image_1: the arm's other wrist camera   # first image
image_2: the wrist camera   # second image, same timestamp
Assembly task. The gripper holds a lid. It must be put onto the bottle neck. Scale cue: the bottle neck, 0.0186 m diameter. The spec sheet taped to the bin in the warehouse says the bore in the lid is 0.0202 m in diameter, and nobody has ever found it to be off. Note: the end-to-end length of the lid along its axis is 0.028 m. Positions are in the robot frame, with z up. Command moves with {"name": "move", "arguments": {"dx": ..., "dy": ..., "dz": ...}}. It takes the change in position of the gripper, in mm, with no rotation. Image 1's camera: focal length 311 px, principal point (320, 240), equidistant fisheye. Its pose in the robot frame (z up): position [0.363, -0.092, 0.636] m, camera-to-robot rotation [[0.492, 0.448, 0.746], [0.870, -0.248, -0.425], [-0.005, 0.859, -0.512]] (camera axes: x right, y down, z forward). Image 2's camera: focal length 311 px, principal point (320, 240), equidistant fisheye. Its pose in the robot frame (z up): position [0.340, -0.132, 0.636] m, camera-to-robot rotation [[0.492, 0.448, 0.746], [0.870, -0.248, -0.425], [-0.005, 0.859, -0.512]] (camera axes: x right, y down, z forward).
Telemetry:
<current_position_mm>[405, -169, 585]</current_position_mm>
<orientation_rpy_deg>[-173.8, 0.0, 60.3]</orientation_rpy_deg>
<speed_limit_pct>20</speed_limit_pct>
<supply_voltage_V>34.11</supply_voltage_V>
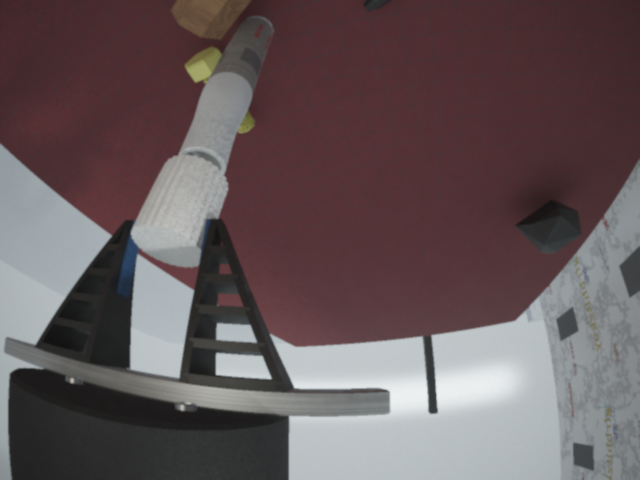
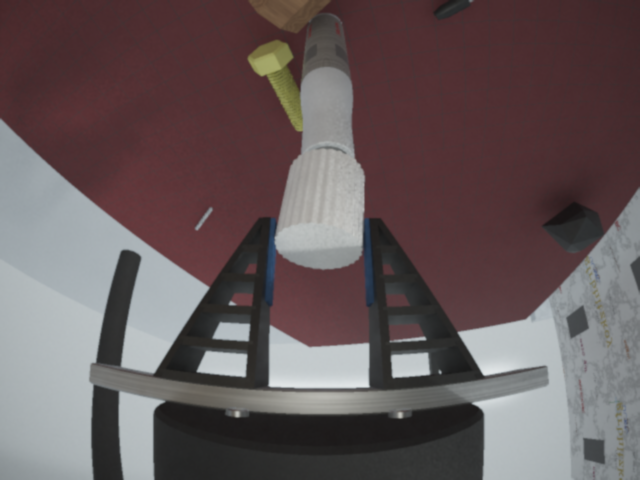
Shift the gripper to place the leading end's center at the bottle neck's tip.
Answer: {"name": "move", "arguments": {"dx": 0, "dy": 0, "dz": -7}}

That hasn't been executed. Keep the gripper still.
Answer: {"name": "move", "arguments": {"dx": 0, "dy": 0, "dz": 0}}
